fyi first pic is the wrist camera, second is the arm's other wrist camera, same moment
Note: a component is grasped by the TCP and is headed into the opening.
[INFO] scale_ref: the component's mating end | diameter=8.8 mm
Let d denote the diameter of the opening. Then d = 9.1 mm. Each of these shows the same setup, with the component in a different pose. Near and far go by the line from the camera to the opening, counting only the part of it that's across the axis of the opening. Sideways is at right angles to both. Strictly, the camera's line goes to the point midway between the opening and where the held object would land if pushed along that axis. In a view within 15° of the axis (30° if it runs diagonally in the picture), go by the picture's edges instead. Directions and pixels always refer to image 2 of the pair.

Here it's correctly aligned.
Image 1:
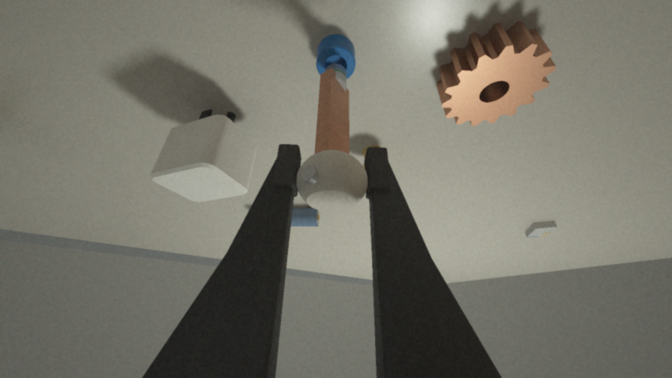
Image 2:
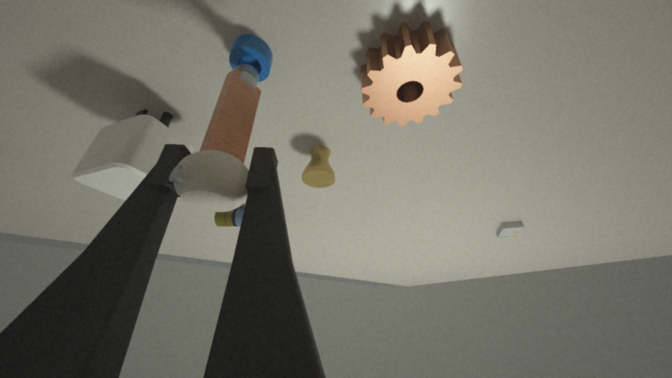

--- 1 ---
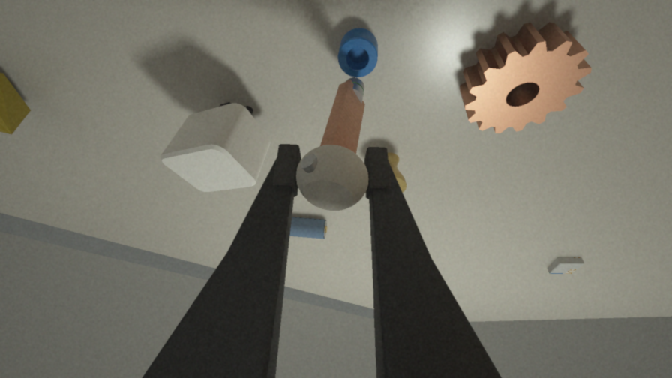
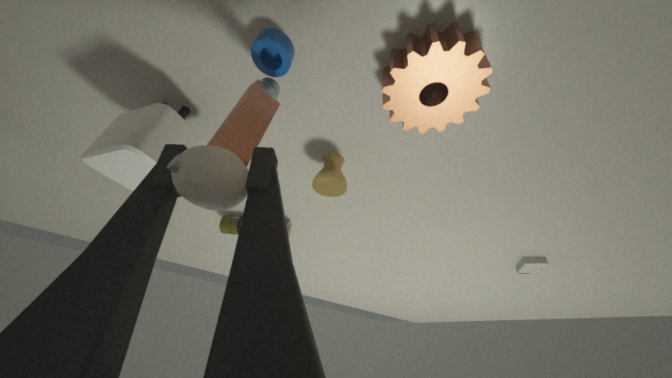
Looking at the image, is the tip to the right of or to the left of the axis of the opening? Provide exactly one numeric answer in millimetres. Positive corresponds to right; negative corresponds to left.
4.4
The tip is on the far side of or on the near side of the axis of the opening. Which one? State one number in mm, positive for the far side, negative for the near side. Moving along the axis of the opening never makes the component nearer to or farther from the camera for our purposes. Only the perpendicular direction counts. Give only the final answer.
7.2
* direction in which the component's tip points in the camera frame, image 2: [0.17, -0.79, 0.59]
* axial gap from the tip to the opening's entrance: 6.2 mm

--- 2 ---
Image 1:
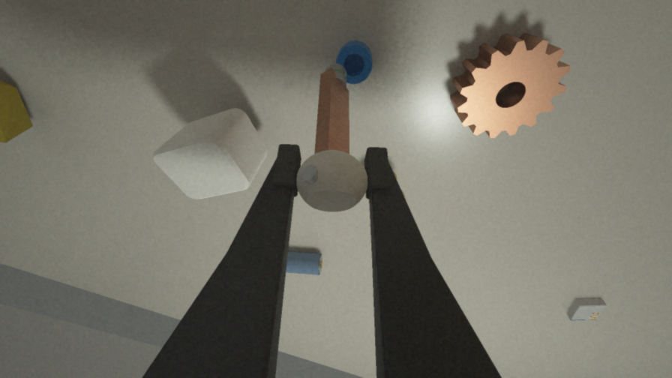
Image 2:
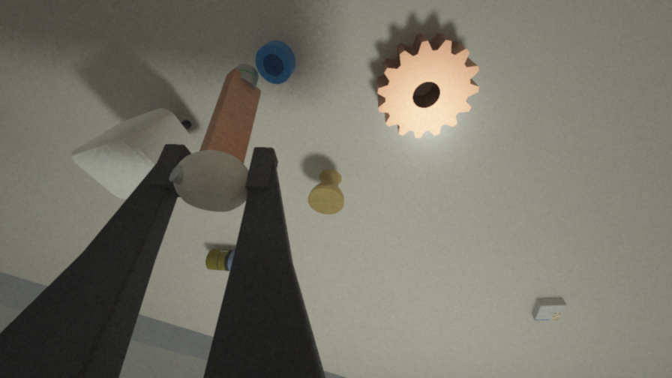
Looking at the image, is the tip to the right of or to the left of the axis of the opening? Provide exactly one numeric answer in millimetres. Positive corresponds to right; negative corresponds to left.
-6.7
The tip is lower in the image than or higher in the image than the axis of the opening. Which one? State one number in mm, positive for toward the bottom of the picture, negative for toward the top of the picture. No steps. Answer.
-0.2
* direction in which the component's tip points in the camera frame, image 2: [0.02, -0.88, 0.48]
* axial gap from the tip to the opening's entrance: 12.4 mm
